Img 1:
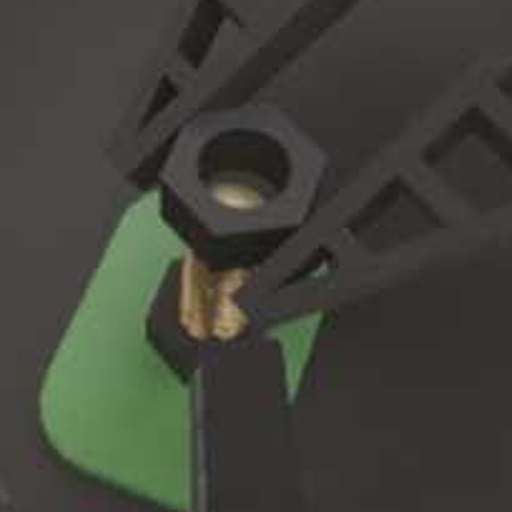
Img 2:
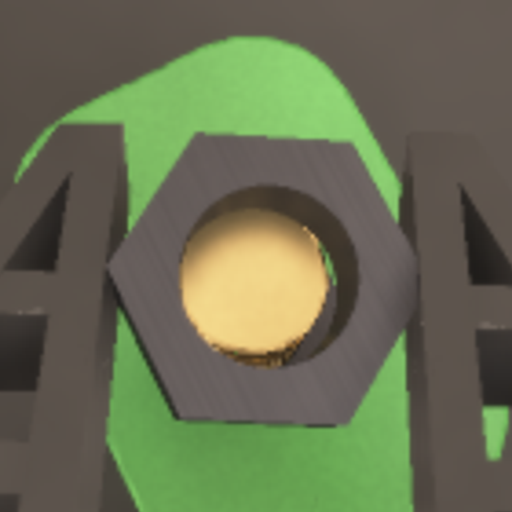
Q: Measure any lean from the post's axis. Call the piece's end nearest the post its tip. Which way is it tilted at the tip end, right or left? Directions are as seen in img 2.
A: left
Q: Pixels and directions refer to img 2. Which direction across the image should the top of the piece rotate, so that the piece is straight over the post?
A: Left
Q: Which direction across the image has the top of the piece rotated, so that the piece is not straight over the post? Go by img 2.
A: Right
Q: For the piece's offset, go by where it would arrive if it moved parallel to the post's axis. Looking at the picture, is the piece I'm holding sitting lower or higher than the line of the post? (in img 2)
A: lower
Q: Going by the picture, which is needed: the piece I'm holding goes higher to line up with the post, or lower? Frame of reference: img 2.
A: higher
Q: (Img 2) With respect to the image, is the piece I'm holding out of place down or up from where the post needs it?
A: down
